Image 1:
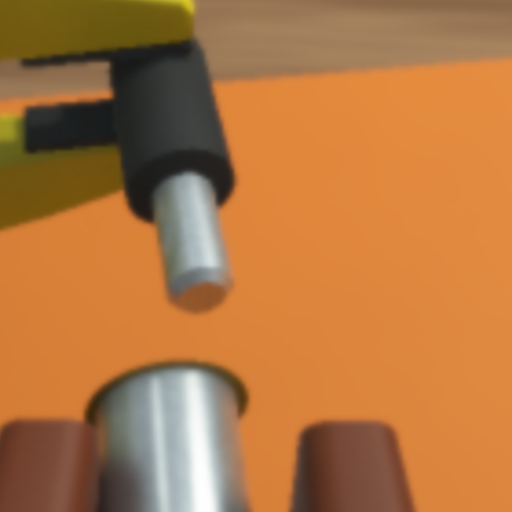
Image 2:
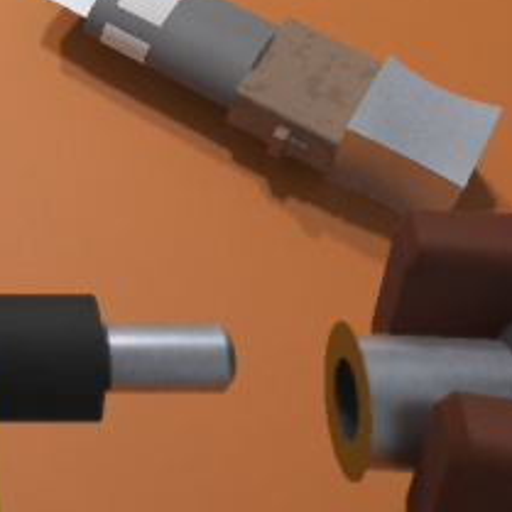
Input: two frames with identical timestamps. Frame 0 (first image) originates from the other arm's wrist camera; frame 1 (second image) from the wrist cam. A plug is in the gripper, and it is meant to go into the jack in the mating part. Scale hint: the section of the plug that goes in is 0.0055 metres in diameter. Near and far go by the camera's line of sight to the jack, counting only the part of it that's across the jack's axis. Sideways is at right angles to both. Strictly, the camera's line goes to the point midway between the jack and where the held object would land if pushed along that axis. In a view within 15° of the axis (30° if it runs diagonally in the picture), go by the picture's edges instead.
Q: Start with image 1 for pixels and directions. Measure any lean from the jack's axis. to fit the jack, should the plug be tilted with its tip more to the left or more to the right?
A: left

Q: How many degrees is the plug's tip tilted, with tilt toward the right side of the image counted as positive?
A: 4°

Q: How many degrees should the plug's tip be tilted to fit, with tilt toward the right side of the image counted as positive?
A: -4°

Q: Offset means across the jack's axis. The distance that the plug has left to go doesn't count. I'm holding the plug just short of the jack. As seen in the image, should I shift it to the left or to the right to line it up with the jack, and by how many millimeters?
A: To the left, 3.4 mm
